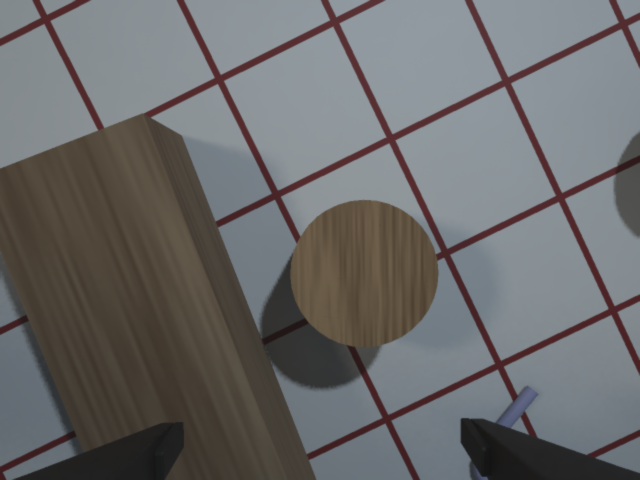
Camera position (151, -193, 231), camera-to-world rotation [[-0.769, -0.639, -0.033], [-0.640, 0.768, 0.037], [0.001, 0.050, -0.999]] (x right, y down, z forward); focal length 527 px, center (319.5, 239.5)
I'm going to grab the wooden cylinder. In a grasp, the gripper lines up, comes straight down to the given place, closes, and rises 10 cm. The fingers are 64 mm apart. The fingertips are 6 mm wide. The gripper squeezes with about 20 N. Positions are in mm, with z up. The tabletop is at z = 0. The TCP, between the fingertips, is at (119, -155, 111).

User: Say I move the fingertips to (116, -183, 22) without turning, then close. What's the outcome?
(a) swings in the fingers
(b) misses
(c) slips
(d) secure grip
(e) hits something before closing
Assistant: d

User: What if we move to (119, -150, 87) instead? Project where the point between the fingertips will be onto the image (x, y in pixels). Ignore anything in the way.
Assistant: (311, 408)

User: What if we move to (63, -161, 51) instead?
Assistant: (456, 446)

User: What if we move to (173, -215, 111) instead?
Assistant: (307, 75)
